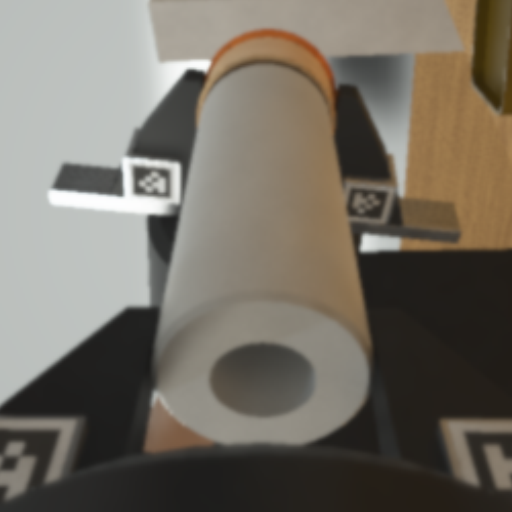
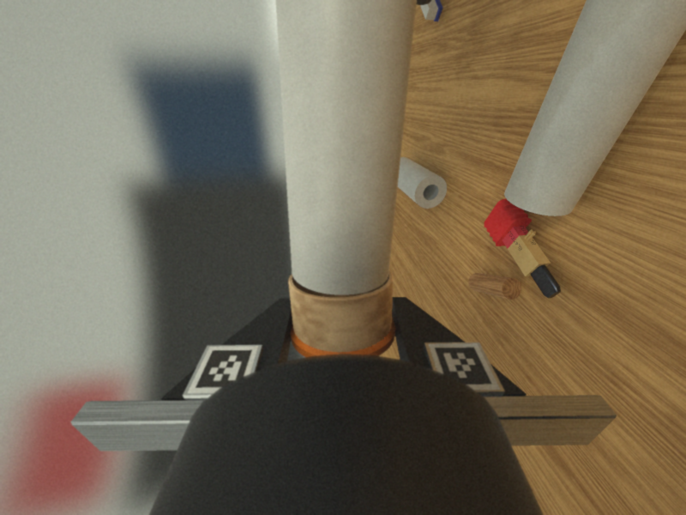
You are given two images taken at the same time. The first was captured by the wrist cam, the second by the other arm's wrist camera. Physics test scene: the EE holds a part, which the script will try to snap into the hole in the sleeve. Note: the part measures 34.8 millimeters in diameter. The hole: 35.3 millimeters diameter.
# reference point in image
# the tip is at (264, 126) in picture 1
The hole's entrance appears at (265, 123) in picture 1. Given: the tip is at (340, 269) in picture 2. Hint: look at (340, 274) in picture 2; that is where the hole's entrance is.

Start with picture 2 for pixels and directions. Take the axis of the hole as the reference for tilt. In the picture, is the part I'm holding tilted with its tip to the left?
Yes

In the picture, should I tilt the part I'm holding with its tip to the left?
No

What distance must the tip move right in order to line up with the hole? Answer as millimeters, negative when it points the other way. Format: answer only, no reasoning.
0

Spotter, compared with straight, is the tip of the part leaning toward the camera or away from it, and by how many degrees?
Away from the camera, 5.3°

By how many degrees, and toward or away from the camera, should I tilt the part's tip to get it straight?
5.3 degrees, toward the camera.

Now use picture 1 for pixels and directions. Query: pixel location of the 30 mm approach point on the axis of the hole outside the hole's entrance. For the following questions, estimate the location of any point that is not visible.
(259, 168)

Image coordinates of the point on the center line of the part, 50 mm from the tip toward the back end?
(264, 233)

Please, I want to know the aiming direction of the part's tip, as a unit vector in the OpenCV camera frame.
[0.00, -0.54, 0.84]

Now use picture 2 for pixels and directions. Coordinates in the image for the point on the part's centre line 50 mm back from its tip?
(343, 114)

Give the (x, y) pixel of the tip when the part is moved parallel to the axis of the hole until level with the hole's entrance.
(340, 274)

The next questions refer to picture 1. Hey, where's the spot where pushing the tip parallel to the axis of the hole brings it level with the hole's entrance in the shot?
(265, 123)

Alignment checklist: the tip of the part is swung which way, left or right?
left

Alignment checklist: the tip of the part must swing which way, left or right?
right
